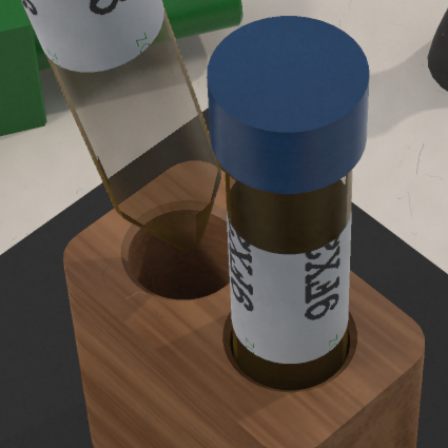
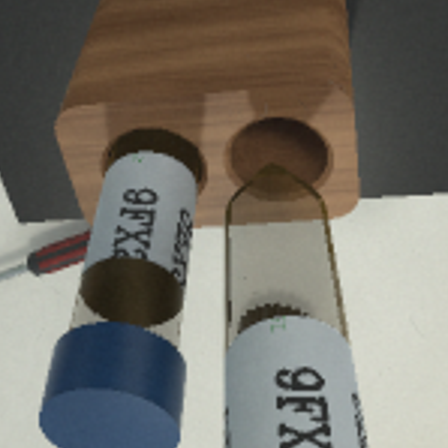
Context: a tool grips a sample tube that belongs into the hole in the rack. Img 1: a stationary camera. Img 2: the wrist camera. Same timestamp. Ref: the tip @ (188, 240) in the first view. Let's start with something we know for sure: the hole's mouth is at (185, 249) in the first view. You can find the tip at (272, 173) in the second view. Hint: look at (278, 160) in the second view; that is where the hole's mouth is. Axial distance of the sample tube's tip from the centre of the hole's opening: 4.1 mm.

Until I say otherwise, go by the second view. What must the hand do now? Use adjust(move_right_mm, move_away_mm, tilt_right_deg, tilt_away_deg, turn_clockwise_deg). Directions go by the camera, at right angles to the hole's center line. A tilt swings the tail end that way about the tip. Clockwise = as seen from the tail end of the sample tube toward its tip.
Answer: adjust(1.3, -0.2, -4, 10, 0)
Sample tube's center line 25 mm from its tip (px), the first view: (156, 158)
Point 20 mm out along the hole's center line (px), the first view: (179, 180)
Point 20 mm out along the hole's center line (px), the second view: (276, 223)
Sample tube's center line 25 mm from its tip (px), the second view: (277, 238)
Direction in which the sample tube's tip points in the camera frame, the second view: [-0.07, -0.59, 0.80]
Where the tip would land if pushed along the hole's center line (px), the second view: (272, 161)
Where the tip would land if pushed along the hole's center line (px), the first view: (189, 253)
